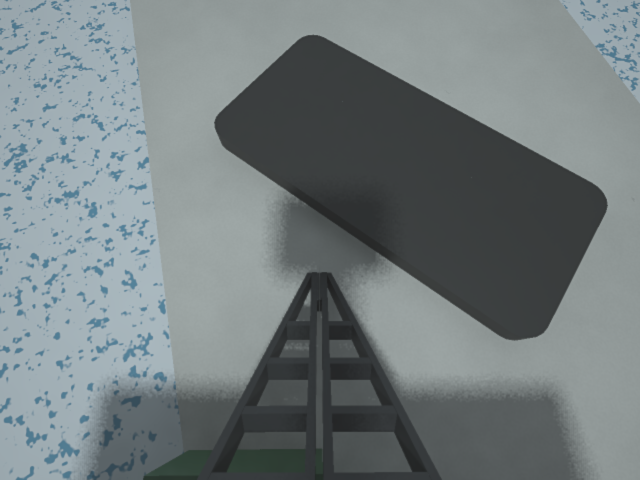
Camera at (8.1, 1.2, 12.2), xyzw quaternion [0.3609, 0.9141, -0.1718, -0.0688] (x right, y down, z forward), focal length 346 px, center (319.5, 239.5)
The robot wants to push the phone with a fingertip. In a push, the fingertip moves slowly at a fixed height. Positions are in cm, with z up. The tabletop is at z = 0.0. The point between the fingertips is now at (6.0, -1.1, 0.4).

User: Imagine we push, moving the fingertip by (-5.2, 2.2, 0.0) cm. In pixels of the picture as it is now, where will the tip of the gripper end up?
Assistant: (463, 226)

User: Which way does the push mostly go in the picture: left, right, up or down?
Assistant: right

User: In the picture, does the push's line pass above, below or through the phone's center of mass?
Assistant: Below it

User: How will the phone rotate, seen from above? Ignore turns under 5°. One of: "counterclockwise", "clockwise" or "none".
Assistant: counterclockwise

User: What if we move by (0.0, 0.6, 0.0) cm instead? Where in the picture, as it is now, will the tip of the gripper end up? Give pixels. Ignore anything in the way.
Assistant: (330, 290)

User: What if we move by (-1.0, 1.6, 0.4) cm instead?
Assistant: (372, 289)

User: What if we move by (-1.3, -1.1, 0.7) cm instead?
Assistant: (325, 224)

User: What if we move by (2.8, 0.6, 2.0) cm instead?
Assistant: (258, 342)

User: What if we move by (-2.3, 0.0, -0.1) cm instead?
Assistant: (364, 238)
